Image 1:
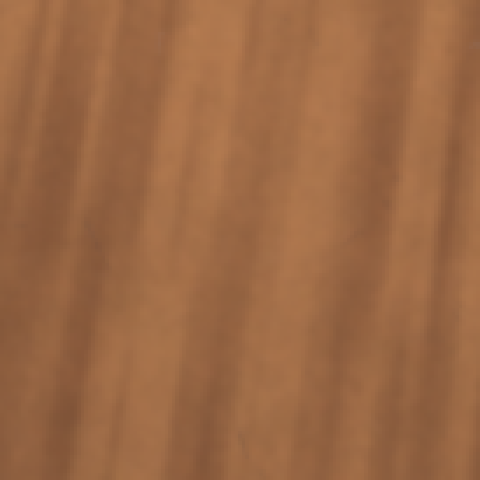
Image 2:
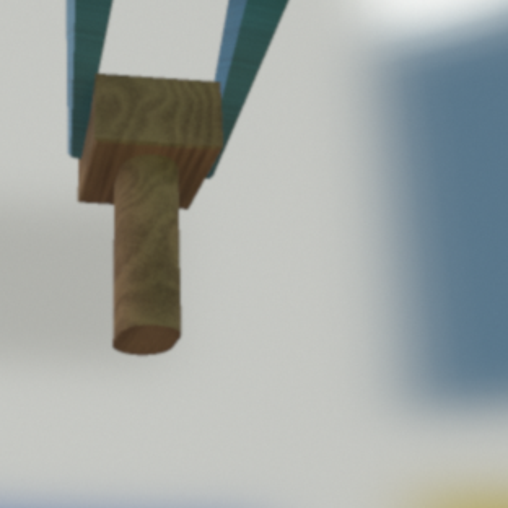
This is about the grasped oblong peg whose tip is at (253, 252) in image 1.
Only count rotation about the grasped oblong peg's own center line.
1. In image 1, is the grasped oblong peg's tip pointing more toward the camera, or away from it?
Away
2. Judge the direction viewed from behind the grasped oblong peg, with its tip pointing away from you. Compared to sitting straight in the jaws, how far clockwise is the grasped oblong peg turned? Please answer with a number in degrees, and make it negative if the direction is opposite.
8.9
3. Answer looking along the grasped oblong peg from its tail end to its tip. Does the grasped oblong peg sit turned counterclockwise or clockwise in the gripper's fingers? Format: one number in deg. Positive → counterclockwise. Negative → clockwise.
-8.9
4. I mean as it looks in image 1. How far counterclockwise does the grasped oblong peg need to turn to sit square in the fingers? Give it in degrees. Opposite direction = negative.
8.9
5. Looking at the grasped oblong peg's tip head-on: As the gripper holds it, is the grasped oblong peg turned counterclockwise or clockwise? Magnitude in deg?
8.9° counterclockwise
